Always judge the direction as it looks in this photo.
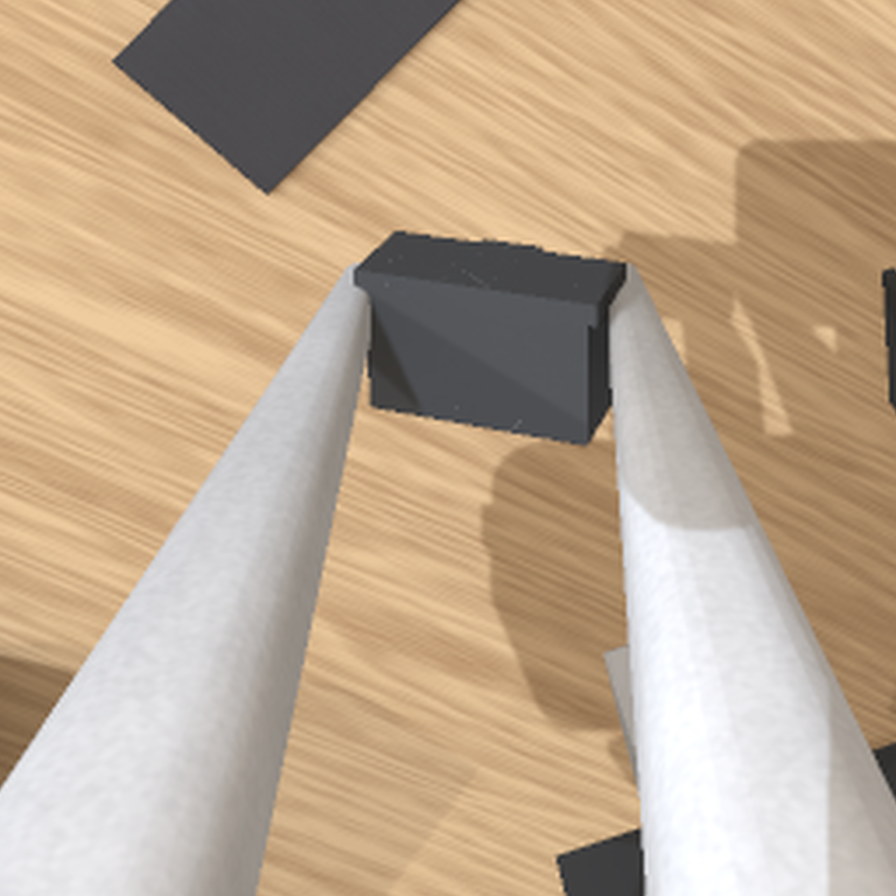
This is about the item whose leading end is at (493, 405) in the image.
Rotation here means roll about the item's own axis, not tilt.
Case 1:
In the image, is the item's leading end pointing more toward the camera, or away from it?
Away
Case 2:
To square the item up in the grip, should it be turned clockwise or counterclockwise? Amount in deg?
19.1 degrees counterclockwise
